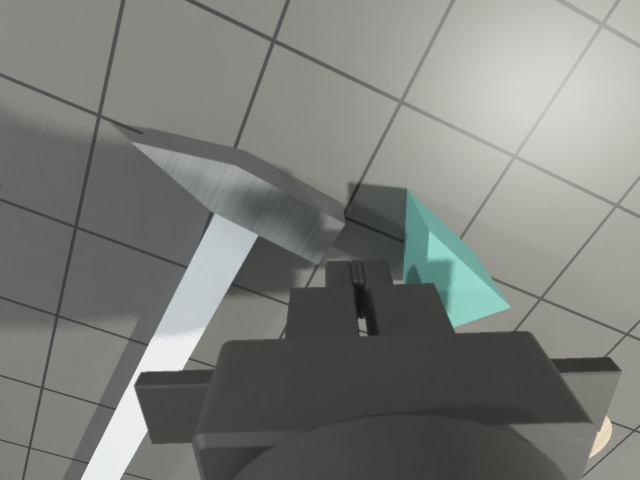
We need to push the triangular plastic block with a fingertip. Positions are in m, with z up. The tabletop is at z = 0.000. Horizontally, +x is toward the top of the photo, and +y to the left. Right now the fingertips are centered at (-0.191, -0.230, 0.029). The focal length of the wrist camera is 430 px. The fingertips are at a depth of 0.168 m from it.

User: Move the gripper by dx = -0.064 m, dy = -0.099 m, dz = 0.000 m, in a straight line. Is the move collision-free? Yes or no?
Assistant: No

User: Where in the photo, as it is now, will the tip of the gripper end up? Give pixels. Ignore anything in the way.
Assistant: (567, 397)
